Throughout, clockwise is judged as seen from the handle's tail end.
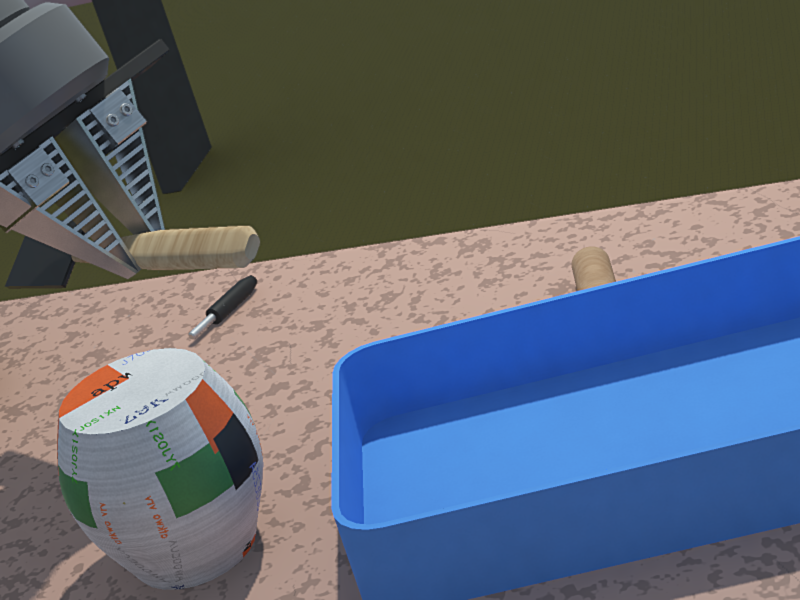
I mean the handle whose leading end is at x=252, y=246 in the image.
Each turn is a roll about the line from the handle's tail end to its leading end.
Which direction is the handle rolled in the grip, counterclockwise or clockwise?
clockwise
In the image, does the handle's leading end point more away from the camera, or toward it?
toward
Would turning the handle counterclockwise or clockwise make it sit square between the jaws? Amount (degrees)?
counterclockwise, 30°
